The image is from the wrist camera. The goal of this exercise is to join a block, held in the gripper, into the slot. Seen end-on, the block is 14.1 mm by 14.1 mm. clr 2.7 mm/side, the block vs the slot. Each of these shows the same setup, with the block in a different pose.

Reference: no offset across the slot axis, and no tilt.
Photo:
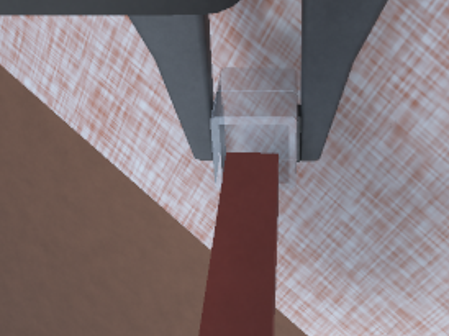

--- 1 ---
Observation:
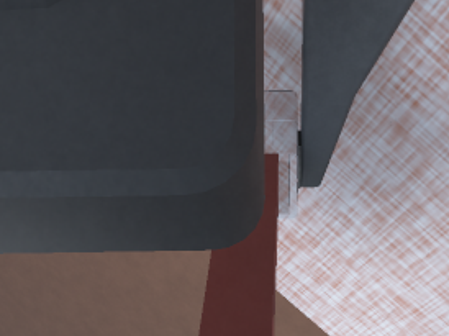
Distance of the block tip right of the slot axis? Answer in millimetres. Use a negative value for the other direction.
-0.9

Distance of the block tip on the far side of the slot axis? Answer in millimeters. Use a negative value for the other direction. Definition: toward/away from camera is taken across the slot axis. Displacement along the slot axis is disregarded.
-7.2

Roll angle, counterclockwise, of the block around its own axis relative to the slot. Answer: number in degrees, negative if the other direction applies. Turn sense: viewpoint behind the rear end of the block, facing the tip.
0

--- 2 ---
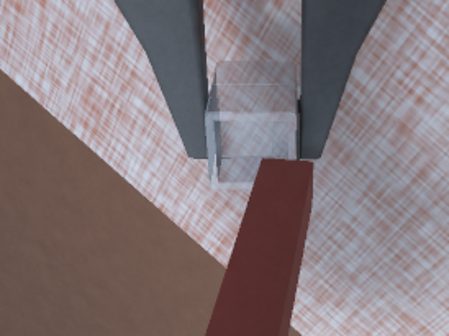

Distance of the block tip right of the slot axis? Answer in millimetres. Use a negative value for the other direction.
+10.2

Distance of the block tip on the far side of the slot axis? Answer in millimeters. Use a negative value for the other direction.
+7.8

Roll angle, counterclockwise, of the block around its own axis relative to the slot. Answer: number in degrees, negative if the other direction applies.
0

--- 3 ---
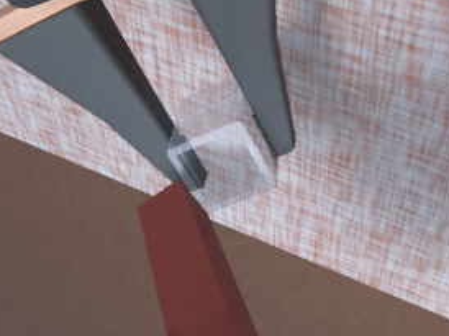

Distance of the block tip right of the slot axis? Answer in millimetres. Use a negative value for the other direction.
-11.4

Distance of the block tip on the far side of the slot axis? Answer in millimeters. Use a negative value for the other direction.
+9.2

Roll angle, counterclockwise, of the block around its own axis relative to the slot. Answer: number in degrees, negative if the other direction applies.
+4

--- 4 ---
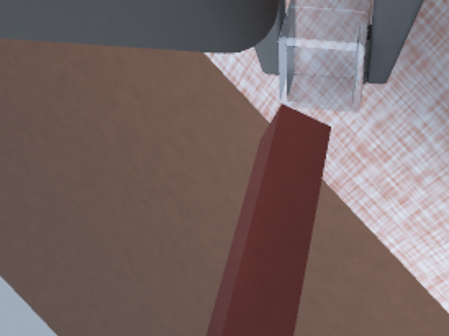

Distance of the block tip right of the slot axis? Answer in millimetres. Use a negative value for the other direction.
-3.3

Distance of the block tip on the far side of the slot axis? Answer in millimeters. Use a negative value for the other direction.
-2.0

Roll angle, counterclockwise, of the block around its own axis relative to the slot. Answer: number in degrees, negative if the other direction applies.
-25

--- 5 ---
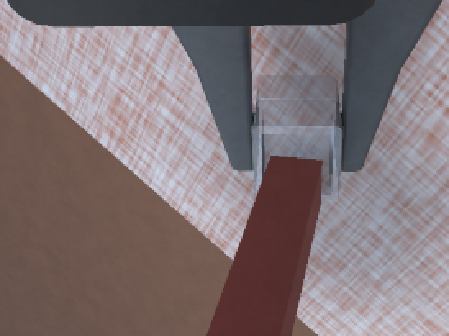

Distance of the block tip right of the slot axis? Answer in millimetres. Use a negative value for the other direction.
-0.3

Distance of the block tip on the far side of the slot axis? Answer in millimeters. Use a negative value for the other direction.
+2.3

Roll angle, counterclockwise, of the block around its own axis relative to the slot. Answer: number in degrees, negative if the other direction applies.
0

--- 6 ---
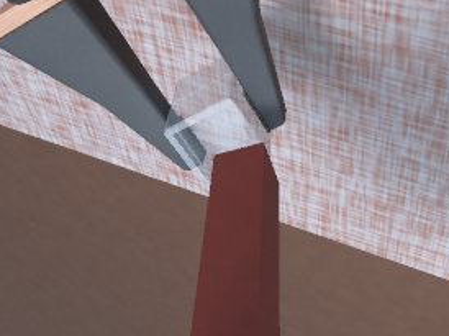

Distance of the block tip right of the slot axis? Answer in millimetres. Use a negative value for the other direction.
+9.2

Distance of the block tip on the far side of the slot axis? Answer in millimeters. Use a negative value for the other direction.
-7.3

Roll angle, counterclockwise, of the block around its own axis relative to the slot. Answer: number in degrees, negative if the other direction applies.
-12

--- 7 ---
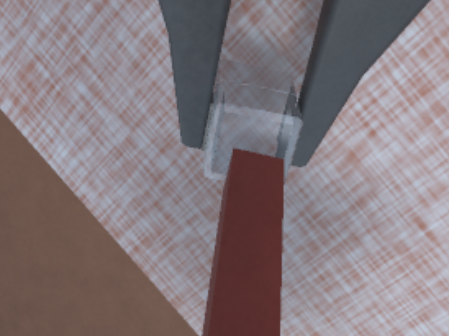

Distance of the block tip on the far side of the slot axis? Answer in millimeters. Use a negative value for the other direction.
+2.9

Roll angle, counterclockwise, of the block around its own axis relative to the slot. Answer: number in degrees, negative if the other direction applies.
-1
